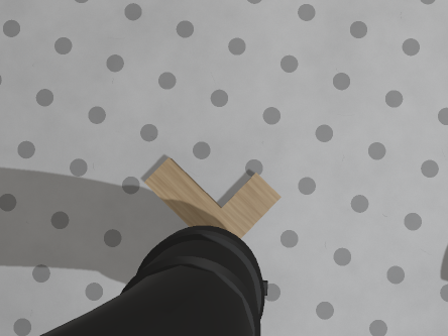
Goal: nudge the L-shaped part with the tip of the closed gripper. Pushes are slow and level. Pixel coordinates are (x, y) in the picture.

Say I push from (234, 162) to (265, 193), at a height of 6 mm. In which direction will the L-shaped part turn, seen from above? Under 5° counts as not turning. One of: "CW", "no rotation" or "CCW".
CW
